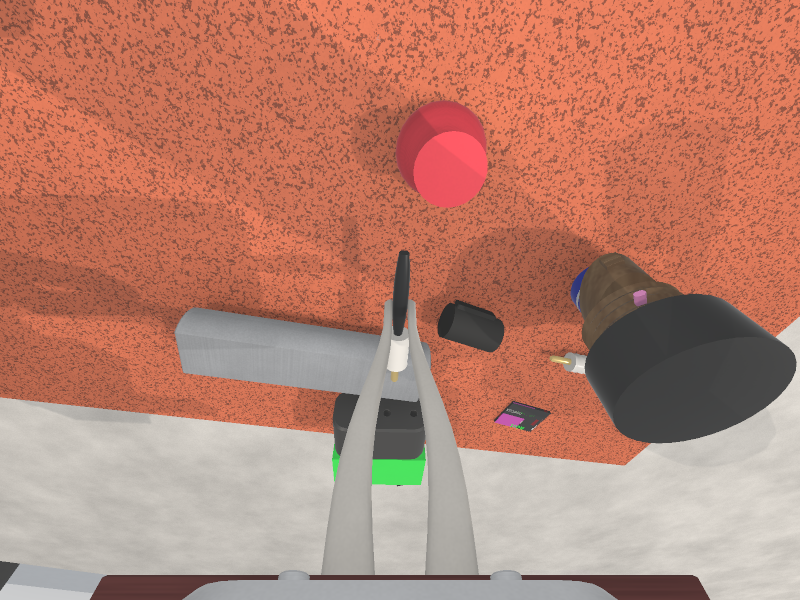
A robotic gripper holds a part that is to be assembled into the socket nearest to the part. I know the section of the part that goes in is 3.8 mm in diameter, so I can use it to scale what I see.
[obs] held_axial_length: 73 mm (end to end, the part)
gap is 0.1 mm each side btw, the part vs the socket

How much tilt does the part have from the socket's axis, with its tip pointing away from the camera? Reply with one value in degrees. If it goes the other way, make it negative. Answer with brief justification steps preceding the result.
If it were straight, the part would be seen about 41° from end-on
It's seen about 41° from end-on
Its tail end leans 41 - 41 = 0°
Answer: 0

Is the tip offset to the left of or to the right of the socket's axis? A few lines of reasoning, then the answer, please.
Tip at (394, 380), socket at (386, 412)
Gap along the axis ≈ 27.3 mm
Pushed straight in, it lands at (391, 413)
Its miss has a component of 4.6 px to the right
Scale that way ≈ 1.81 px/mm
Offset = 4.6 / 1.81 = 2.5 mm
Answer: right

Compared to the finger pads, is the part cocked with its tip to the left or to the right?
left
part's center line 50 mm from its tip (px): (400, 300)
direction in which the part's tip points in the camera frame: [-0.06, 0.81, 0.59]
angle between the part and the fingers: 90°
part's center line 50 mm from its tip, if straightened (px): (400, 300)
